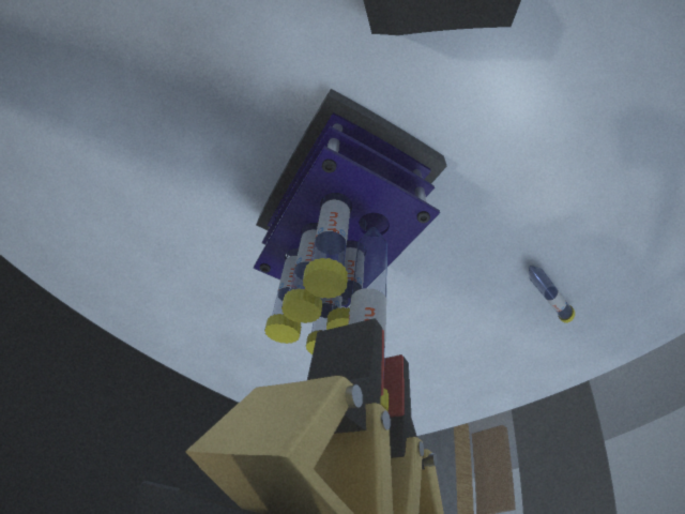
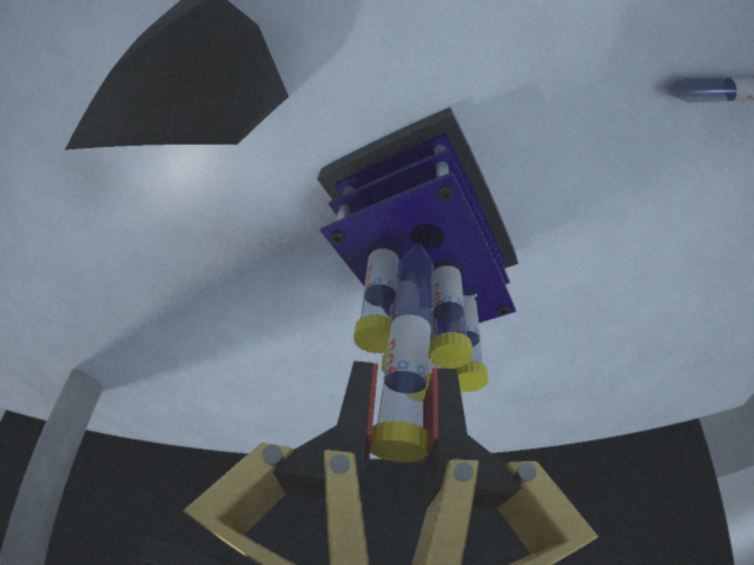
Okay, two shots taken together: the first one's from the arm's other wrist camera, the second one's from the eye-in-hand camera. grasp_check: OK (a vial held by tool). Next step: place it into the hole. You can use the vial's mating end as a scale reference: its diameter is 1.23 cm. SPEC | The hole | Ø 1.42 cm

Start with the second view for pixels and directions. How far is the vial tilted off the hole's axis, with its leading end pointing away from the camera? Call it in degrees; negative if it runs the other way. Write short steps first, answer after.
If it were straight, the vial would be seen about 39° from end-on
It's seen about 39° from end-on
Its back end leans 39 - 39 = 0°
=> 0

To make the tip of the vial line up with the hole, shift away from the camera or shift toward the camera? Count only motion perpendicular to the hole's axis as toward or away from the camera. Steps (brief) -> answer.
The second view: leading end at [418, 246], hole at [426, 237]
The first view: leading end at [373, 229], hole at [373, 225]
Let g be the gap along the axis, d the offset away from the second view's camera, and s the offset to the right in the second view
s ≈ -3.4 mm
In the second view it looks 3.3 mm out along the axis: 0.62 g + 0.79 d + 0.01 s = 3.3
In the first view it looks -0.2 mm across the axis (right is positive): -0.84 d + 0.54 s = -0.2
Solving: g = 7.9 mm, d = -1.9 mm
=> Away

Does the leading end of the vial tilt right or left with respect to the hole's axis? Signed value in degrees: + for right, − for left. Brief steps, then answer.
Leading end at [418, 246]
50 mm back along its center line: [408, 352]
If it were straight, that would be at [417, 353]
The difference has a component of 9.1 px left
At about 3.36 px/mm, that's 9.1 / 3.36 = 2.7 mm
Its back end leans asin(2.7 / 50) = 3° that way, so its leading end points right
=> +3

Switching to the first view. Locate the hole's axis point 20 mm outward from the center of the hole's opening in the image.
[373, 255]

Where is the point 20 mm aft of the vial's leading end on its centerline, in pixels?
[371, 261]

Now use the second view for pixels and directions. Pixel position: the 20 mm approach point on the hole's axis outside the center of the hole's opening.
[427, 271]

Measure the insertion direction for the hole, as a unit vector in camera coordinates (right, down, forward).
[0.08, -0.70, 0.71]

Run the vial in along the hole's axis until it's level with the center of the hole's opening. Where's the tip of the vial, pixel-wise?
[418, 233]

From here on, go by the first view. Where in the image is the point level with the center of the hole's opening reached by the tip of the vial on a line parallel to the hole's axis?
[373, 218]

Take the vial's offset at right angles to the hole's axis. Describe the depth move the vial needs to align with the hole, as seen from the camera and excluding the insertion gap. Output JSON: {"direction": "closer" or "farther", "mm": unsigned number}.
{"direction": "farther", "mm": 4.0}

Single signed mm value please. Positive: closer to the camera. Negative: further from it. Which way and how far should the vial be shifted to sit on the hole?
-4.0
